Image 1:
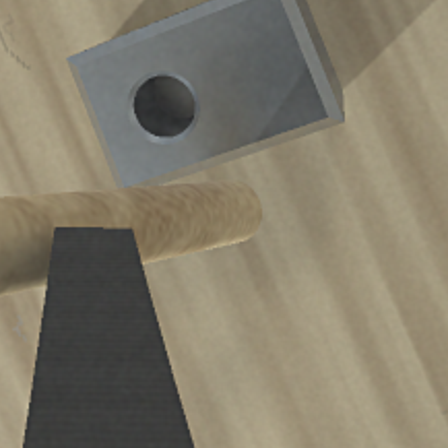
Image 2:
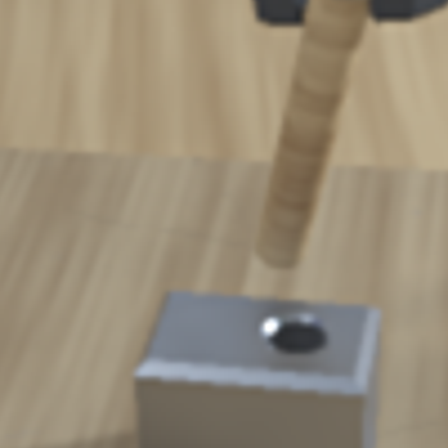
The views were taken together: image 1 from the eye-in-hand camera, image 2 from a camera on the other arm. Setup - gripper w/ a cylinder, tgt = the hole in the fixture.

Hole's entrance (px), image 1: (163, 107)
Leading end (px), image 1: (233, 211)
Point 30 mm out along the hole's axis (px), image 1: (104, 163)
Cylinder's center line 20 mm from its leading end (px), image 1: (158, 222)
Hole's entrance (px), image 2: (297, 333)
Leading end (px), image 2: (280, 248)
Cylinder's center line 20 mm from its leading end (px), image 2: (301, 160)
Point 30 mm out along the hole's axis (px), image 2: (298, 148)
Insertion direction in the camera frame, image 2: [0.02, 0.76, 0.65]
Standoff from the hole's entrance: 4.5 mm
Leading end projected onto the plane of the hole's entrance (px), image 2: (280, 274)
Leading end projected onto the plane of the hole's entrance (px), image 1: (237, 200)
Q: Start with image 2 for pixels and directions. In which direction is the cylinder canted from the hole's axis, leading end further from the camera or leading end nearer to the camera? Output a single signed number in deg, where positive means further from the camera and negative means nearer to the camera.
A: 20
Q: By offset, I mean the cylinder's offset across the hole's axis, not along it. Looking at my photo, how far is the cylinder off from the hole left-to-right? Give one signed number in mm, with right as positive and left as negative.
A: -2.5 mm
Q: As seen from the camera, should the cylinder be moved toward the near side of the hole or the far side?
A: near
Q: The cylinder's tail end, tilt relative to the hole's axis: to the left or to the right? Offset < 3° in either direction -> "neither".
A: Right
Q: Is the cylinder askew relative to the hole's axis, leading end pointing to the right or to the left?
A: Left
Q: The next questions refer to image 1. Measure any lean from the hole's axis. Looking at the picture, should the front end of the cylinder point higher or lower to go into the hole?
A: higher
